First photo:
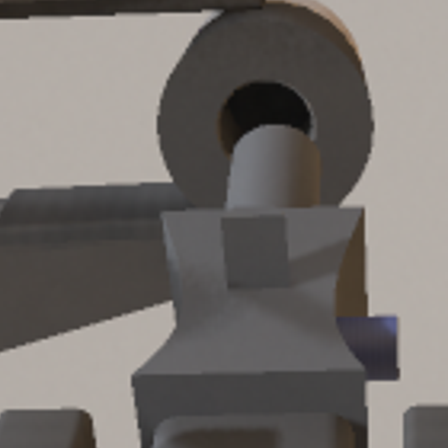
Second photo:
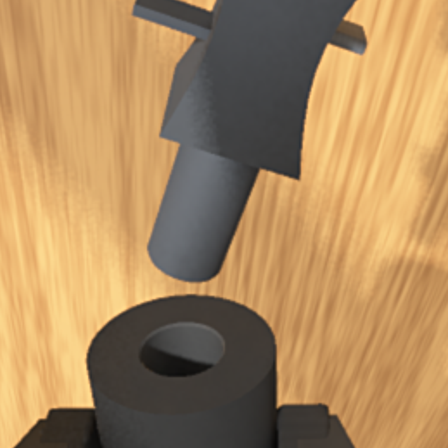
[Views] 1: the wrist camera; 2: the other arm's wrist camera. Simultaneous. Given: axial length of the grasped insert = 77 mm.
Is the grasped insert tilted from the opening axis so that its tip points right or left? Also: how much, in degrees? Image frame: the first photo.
right, 2°

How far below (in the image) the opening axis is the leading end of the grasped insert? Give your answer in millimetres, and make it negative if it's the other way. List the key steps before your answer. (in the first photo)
Tip at [276, 160], opening at [265, 127]
Gap along the axis ≈ 12.1 mm
Pushed straight in, it lands at [279, 137]
Its miss has a component of 9.9 px down in the image
Scale that way ≈ 9.16 px/mm
Offset = 9.9 / 9.16 = 1.1 mm
Final answer: 1.1

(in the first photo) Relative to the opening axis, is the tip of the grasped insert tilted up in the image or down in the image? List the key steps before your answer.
Tip at [276, 160]
30 mm back along its center line: [261, 356]
If it were straight, that would be at [268, 237]
The difference has a component of 125.5 px down in the image
At about 11.75 px/mm, that's 125.5 / 11.75 = 10.7 mm
Its rear end leans asin(10.7 / 30) = 21° that way, so its tip points up in the image
Final answer: up
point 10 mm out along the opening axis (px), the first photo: [262, 146]
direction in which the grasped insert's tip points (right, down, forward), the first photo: [-0.02, -0.56, 0.83]
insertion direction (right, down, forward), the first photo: [-0.05, -0.23, 0.97]
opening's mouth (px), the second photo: [181, 348]
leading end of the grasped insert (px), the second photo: [183, 259]
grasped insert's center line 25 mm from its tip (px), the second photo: [254, 60]
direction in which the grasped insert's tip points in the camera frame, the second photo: [-0.33, 0.76, 0.57]
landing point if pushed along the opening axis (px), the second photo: [191, 341]

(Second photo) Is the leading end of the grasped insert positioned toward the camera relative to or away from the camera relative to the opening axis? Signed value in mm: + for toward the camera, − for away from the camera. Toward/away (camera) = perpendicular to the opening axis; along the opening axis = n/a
-1.2
